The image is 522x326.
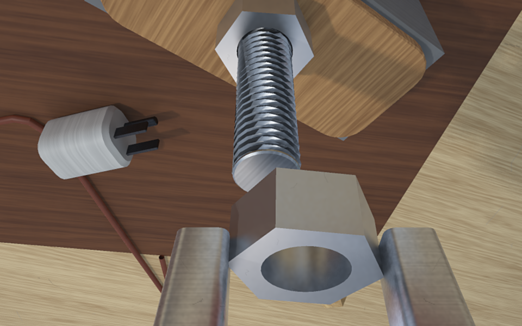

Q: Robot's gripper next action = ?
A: Move the held hex nut 8 mm left and 1 mm to the far side. Then guide it straight on.
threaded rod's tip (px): (266, 175)
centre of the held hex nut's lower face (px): (303, 211)
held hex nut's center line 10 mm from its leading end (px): (305, 253)
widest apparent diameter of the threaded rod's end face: 64 px
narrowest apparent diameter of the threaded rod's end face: 42 px
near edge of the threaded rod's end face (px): (264, 153)
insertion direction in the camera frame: [0.00, -0.74, 0.68]
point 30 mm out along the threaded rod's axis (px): (268, 301)
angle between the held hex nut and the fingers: 1.9°
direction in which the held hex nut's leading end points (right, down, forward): [0.03, -0.73, 0.68]
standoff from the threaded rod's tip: 11 mm
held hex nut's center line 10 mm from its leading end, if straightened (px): (307, 253)
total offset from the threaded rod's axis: 8 mm
